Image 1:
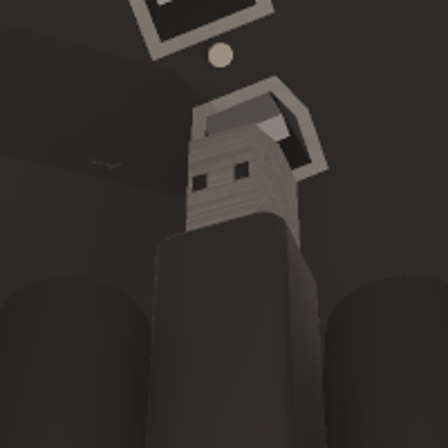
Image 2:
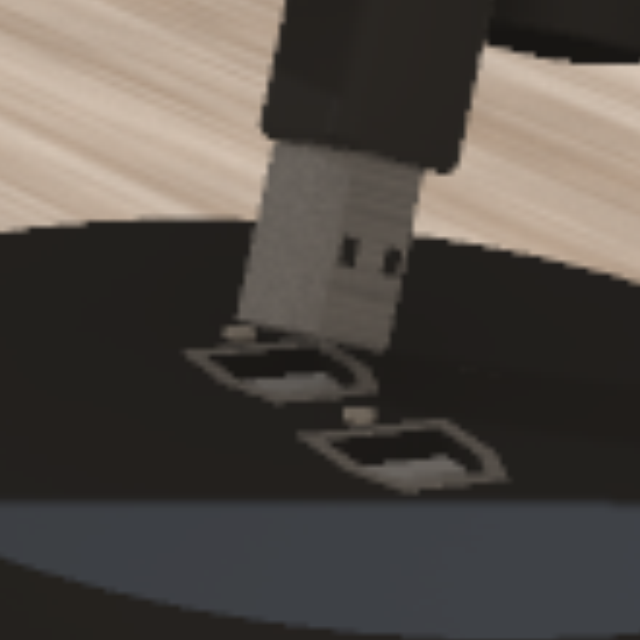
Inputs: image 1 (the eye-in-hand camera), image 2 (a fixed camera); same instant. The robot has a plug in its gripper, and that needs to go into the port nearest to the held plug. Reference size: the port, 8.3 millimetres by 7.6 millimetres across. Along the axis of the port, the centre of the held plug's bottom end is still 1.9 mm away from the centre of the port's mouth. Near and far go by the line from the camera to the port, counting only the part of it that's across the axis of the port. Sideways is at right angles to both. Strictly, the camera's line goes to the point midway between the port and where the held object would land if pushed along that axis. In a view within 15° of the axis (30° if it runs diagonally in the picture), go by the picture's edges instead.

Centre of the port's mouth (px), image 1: [252, 142]
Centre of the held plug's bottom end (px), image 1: [236, 161]
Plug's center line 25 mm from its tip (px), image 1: [237, 397]
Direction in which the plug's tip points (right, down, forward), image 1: [0.04, -0.69, 0.72]
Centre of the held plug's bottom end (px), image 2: [318, 339]
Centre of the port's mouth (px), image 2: [290, 371]
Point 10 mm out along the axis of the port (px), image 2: [306, 222]
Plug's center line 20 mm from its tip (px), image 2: [382, 32]
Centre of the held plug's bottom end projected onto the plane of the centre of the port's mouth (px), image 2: [314, 367]
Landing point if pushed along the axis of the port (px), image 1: [232, 152]
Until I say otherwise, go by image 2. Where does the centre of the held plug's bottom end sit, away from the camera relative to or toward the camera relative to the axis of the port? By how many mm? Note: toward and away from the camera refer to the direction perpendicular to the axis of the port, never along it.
Away, 1.2 mm
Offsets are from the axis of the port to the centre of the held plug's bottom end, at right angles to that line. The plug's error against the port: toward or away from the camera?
Away
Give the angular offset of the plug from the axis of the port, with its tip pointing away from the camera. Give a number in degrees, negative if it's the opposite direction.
-20
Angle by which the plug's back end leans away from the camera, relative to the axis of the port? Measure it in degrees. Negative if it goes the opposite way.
20
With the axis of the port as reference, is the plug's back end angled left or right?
Right
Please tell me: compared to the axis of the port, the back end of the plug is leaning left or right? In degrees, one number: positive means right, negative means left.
6
